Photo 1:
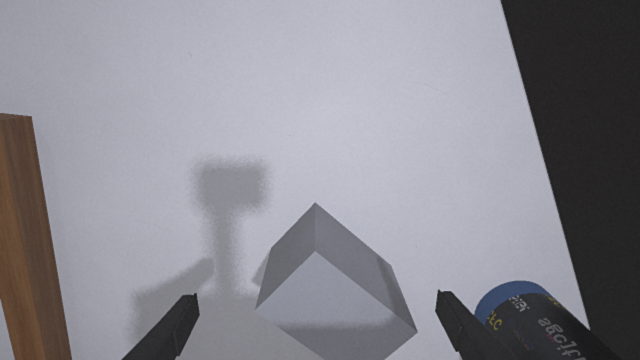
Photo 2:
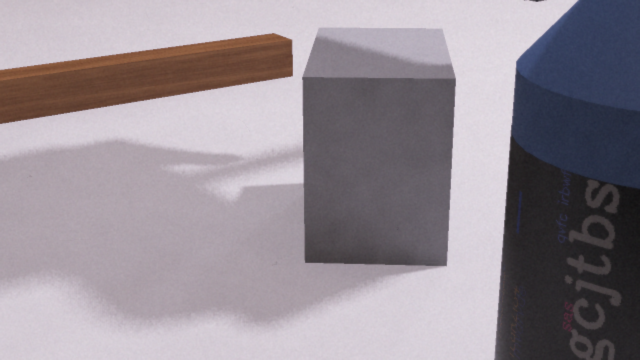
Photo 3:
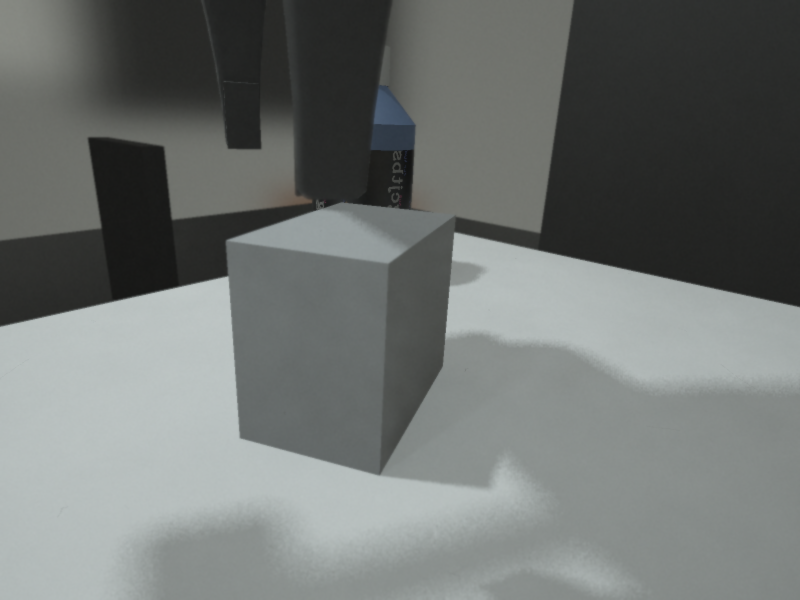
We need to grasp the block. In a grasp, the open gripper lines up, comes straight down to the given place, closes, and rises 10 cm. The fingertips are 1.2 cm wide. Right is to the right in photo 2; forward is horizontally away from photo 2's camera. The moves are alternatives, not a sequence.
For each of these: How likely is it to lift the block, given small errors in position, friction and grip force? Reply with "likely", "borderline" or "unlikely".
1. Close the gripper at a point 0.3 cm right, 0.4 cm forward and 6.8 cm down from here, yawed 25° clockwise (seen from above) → unlikely
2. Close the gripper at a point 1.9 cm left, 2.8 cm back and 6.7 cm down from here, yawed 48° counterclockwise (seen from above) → likely
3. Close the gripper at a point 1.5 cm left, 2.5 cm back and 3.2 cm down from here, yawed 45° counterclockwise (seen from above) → likely
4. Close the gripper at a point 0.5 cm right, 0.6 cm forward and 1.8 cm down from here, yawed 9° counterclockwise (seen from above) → unlikely
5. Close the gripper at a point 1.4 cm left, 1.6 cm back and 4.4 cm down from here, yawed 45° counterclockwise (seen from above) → likely
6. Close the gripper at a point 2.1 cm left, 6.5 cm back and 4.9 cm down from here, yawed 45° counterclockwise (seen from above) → likely
